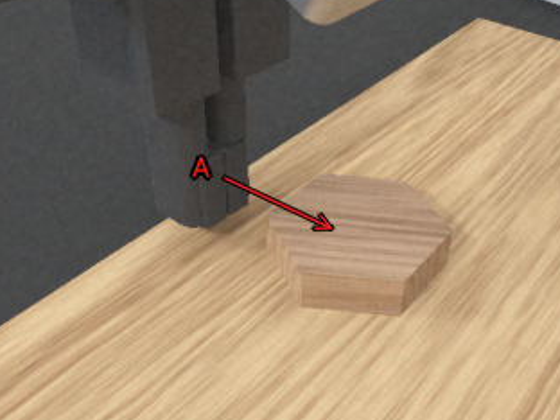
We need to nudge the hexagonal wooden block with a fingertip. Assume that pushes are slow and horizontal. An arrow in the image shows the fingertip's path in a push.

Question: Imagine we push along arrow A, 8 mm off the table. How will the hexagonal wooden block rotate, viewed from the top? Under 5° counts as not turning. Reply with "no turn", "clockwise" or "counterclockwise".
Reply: no turn
